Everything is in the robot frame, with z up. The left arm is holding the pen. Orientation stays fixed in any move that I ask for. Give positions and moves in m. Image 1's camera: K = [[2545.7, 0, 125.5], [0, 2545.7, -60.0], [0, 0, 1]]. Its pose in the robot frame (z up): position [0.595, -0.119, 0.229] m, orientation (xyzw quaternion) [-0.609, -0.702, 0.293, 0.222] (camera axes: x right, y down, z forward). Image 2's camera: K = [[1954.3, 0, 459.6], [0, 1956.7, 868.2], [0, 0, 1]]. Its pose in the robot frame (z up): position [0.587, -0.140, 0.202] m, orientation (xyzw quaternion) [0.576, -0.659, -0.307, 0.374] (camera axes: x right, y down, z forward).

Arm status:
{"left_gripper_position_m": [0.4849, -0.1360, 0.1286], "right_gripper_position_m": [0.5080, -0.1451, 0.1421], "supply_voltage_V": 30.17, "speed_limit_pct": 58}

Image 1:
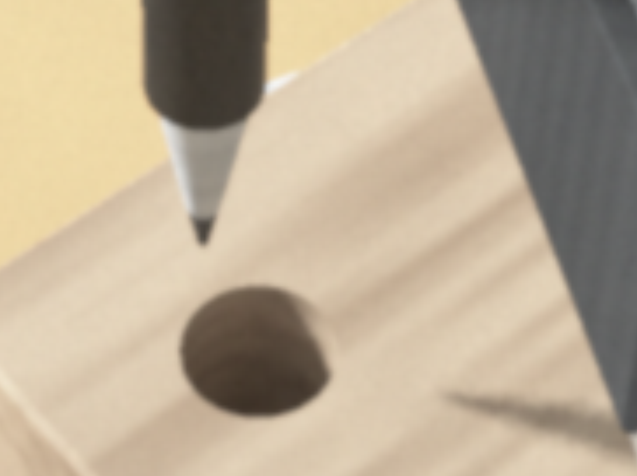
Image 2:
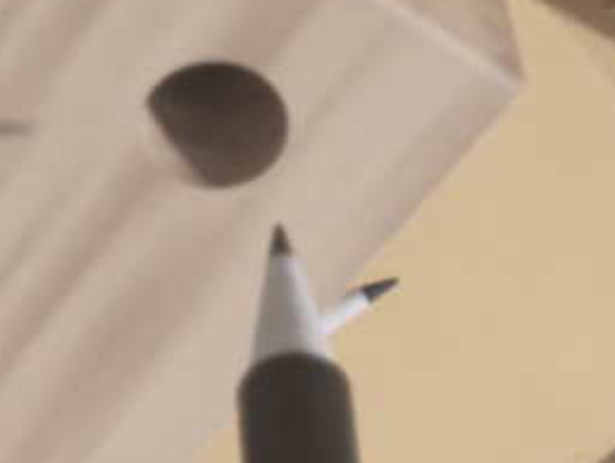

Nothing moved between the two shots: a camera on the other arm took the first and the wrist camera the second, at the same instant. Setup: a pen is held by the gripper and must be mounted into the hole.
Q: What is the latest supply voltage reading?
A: 30.17 V

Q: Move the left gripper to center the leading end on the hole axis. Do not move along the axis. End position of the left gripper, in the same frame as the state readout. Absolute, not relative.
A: [0.4851, -0.1320, 0.1286]
